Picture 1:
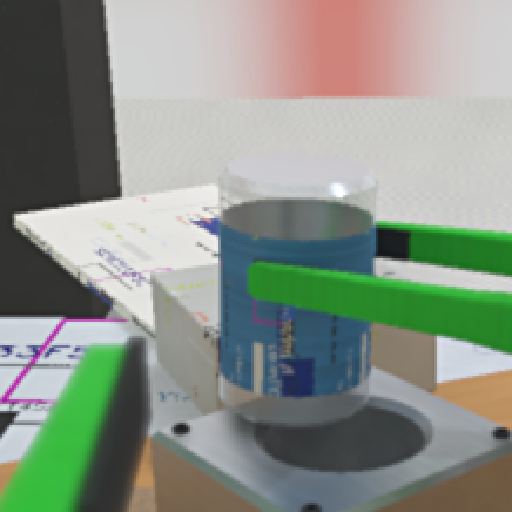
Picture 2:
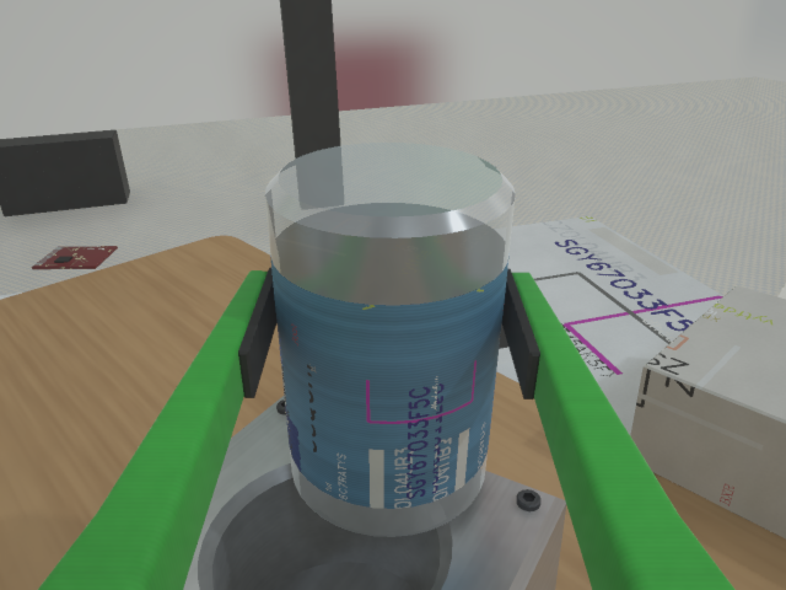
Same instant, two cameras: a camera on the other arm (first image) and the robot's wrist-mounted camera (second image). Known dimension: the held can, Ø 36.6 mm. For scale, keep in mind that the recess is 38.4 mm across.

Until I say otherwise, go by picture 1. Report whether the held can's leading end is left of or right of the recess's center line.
left

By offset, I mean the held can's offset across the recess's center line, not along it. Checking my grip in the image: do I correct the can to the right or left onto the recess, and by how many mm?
Right, 11.8 mm

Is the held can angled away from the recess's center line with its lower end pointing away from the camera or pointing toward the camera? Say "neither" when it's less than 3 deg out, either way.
neither

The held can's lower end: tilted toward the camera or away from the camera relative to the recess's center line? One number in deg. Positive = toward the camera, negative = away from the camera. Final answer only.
+1

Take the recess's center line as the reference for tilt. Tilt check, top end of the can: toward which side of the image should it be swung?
Left

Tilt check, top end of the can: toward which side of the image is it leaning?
Right

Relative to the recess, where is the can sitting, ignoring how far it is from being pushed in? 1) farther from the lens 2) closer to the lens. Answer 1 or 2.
1

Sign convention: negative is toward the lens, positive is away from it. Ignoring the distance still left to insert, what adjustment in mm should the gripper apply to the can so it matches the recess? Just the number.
-16.0

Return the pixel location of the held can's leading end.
(294, 400)

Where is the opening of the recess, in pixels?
(343, 430)

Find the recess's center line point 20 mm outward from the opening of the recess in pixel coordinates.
(342, 352)

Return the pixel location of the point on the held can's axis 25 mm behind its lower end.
(296, 304)

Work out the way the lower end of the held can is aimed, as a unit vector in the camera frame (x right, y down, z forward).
[-0.04, 0.92, 0.39]

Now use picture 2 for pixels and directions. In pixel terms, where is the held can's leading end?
(388, 465)

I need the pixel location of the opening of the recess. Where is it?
(326, 540)

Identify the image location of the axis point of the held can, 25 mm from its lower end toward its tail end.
(389, 358)

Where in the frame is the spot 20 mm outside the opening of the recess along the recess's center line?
(317, 448)

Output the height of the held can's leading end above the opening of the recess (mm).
1.0 mm

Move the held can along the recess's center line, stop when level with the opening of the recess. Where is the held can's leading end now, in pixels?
(389, 469)

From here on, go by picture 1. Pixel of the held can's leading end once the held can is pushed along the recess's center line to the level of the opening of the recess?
(294, 404)

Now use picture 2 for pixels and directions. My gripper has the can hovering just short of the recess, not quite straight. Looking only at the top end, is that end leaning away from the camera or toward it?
Toward the camera.
